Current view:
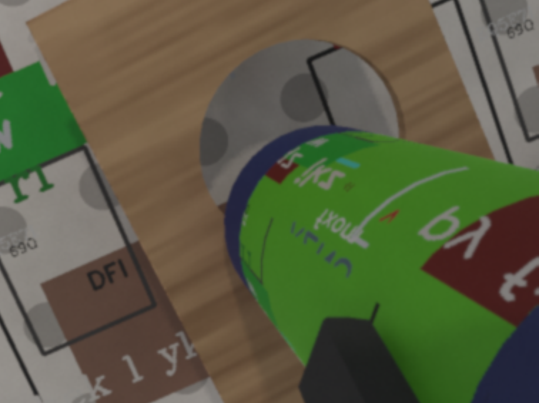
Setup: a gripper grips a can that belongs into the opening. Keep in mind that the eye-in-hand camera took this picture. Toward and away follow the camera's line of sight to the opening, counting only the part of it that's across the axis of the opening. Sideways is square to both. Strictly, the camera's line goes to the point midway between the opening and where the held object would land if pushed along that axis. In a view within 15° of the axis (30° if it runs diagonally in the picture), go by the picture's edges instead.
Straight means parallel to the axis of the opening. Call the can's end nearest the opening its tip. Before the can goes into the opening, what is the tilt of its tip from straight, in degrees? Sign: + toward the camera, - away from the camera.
-3°
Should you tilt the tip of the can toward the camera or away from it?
toward
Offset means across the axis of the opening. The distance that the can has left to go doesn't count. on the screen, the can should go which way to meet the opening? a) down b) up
b
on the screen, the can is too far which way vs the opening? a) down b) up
a
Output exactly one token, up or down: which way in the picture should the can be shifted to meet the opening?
up
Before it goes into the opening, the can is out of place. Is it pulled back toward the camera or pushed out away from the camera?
Pushed out
